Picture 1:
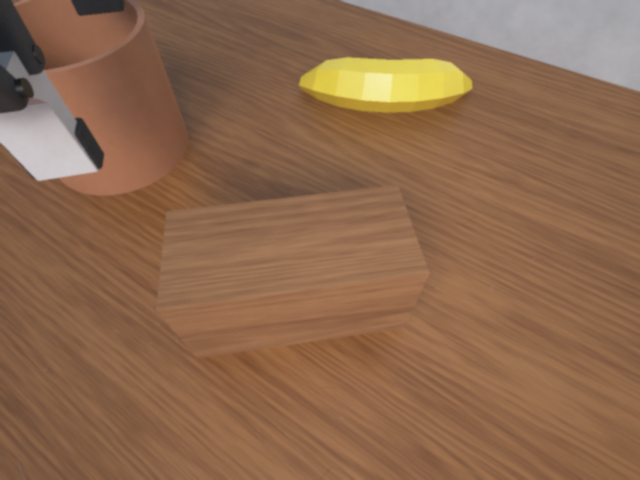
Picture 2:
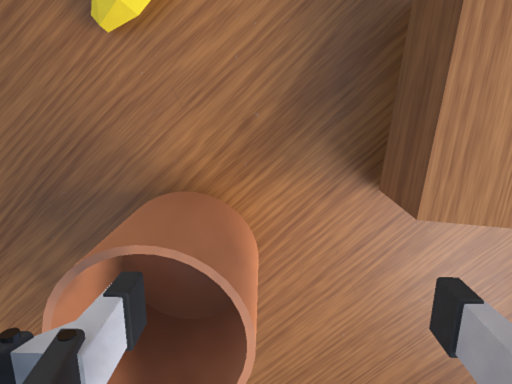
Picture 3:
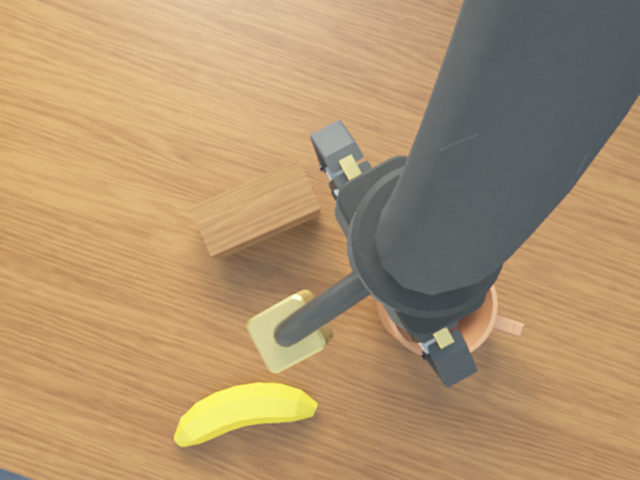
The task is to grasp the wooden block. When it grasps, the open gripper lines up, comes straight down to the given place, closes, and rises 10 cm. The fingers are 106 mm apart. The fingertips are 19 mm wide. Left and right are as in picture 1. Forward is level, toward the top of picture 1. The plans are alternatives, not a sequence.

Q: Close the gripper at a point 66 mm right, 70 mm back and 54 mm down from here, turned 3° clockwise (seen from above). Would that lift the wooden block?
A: Yes.

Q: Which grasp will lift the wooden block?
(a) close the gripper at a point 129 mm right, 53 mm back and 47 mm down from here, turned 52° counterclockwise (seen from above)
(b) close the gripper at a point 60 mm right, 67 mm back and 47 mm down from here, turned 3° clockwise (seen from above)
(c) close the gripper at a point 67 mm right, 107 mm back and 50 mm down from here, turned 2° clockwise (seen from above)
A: (b)

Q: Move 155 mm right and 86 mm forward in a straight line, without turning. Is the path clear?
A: Yes.

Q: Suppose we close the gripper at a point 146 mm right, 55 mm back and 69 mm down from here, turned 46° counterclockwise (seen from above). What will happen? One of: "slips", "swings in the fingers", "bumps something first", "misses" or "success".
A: slips

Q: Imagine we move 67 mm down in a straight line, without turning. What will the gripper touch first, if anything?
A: The mug

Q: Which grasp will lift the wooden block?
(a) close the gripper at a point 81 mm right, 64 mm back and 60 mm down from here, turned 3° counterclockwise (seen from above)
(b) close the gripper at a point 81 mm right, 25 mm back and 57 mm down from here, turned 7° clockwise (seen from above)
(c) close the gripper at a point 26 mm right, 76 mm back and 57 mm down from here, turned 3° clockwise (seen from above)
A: (a)

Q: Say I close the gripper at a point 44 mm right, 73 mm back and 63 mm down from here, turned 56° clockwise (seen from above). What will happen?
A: It slips out as the fingers close.

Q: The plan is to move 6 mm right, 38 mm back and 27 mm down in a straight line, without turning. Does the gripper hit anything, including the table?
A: Yes

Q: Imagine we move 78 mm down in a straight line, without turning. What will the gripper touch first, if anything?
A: The mug

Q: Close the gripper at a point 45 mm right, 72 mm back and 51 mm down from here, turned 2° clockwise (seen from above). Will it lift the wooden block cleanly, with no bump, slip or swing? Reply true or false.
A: true
